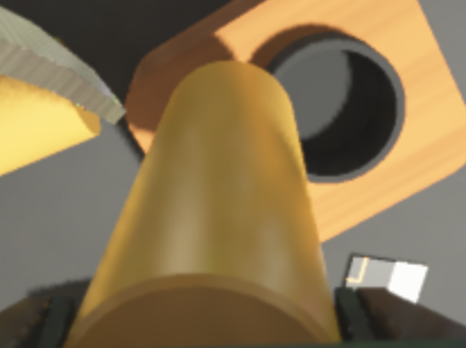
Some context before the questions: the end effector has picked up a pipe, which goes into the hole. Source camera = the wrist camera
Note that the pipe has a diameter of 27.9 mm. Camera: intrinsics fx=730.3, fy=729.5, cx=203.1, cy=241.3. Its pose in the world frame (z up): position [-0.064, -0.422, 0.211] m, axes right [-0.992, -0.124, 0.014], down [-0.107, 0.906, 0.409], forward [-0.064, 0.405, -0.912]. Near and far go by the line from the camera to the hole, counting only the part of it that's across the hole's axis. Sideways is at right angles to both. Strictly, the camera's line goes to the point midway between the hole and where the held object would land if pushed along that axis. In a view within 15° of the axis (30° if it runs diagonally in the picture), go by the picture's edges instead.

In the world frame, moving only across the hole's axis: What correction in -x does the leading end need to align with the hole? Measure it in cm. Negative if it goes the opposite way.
2.43

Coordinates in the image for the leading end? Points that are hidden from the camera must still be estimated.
(229, 125)

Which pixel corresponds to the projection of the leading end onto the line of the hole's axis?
(341, 128)

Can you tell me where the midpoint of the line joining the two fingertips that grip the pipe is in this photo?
(204, 318)

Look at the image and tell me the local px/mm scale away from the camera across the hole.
4.1

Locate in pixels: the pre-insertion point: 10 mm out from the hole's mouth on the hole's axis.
(340, 126)

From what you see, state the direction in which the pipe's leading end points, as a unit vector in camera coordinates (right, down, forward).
[0.06, -0.41, 0.91]

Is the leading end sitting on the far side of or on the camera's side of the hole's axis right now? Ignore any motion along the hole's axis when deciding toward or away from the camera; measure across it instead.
Camera's side

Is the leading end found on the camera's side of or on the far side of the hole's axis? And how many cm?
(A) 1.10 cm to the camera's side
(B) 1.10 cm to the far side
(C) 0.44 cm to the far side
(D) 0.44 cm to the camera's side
A

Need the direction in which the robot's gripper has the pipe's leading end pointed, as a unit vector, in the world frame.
[-0.07, -0.01, -1.00]

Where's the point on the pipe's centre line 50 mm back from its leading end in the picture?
(220, 212)

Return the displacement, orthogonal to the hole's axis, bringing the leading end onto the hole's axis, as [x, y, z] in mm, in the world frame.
[-24.3, -2.4, 0.0]

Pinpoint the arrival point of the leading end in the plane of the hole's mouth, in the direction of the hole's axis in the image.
(226, 112)

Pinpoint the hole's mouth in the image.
(332, 115)

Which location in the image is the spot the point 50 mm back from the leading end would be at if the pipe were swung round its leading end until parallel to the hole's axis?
(244, 211)
